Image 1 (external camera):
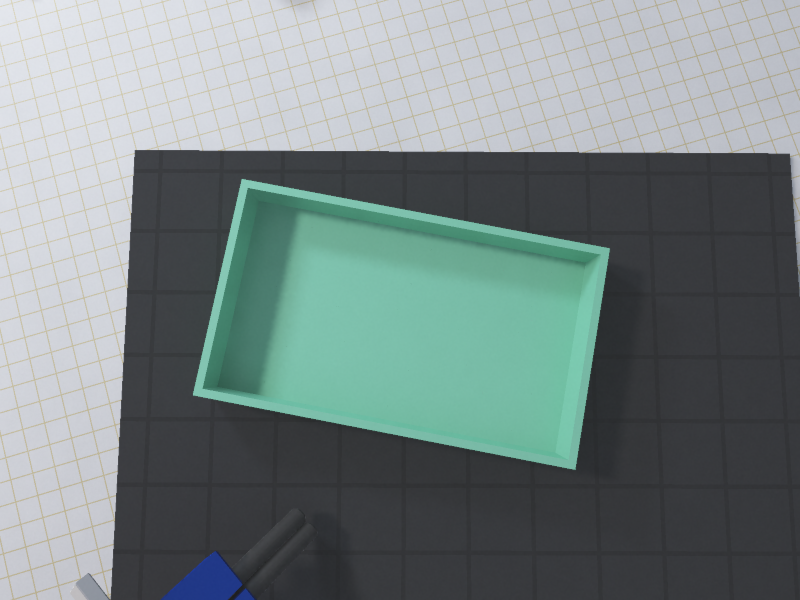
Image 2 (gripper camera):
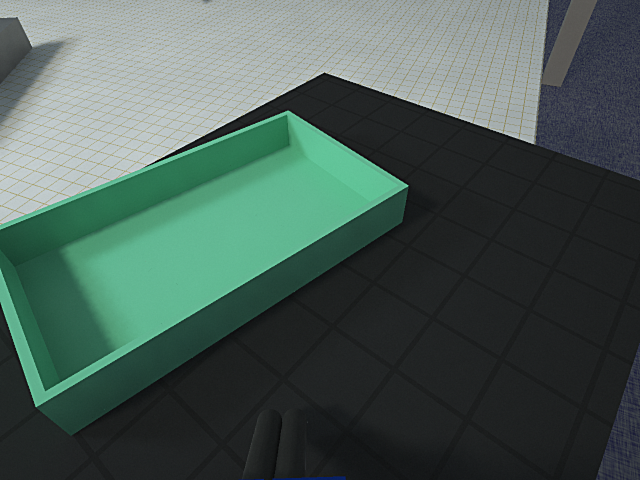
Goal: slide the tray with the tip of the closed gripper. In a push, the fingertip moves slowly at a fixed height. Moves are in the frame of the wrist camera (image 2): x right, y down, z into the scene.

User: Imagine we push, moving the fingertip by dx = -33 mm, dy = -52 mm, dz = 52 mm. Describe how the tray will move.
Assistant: It slides along with almost no turn.

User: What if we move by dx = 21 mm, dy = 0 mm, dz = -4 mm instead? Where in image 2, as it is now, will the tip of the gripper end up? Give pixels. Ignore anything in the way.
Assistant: (339, 423)

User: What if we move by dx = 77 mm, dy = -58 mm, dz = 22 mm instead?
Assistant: (467, 260)
